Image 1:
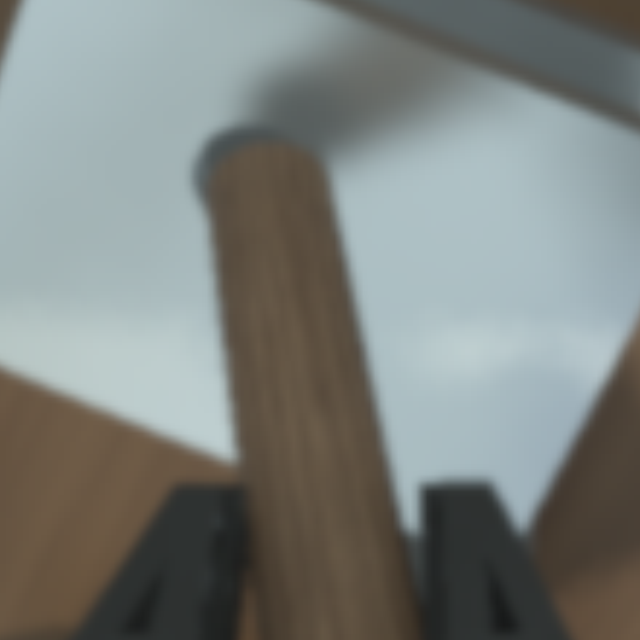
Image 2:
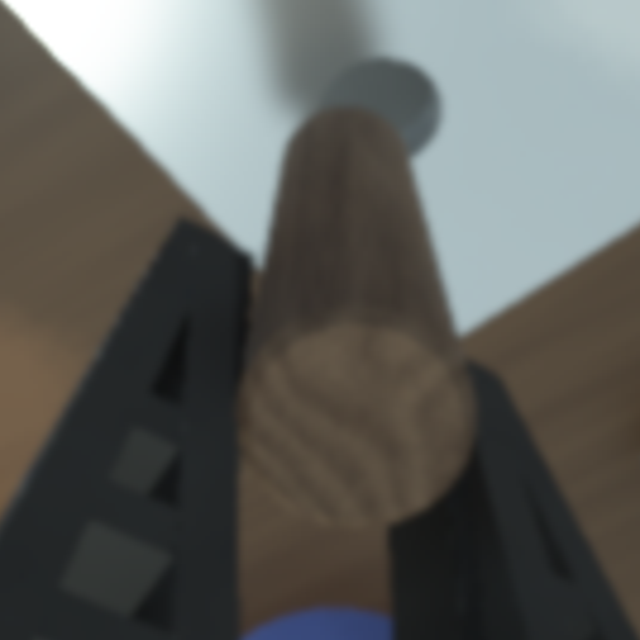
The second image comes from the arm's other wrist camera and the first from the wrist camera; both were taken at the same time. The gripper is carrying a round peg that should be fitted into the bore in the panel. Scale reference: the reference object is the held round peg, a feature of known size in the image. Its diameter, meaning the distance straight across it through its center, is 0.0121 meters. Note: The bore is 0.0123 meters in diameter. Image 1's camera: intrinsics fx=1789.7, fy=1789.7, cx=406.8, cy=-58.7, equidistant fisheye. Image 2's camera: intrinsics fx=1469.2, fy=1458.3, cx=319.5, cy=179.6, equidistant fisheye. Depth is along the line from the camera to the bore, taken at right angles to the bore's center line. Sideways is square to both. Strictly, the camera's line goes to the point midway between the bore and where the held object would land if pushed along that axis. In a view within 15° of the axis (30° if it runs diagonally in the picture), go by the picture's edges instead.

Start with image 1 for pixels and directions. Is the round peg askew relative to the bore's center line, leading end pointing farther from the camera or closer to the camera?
Closer

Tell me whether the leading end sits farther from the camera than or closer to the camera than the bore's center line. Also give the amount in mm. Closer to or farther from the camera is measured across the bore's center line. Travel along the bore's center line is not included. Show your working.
Image 1: leading end at [268, 188], bore at [252, 181]
Image 2: leading end at [345, 168], bore at [381, 113]
Let g be the gap along the axis, d the offset away from image 1's camera, and s the offset to the right in image 1
s ≈ 1.7 mm
In image 1 it looks 0.1 mm out along the axis: 0.43 g + 0.9 d - 0.01 s = 0.1
In image 2 it looks 4.2 mm out along the axis: 0.48 g - 0.35 d - 0.81 s = 4.2
Solving: g = 8.7 mm, d = -4.0 mm
Answer: 4.0 mm closer

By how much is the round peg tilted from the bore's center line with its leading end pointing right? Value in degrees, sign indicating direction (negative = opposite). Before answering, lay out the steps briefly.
Leading end at [268, 188]
50 mm back along its center line: [333, 587]
If it were straight, that would be at [158, 472]
The difference has a component of 210.4 px right
At about 13.81 px/mm, that's 210.4 / 13.81 = 15.2 mm
Its back end leans asin(15.2 / 50) = 18° that way, so its leading end points left
Answer: -18
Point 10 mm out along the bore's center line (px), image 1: [235, 222]
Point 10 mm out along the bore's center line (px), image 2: [393, 162]
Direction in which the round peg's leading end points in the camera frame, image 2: [0.01, -0.20, 0.98]
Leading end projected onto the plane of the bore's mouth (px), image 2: [337, 124]
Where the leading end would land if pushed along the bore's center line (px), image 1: [281, 153]

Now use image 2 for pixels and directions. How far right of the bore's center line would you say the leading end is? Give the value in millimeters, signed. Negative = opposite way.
-4.4

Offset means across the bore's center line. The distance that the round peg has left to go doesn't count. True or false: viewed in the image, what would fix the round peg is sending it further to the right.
True
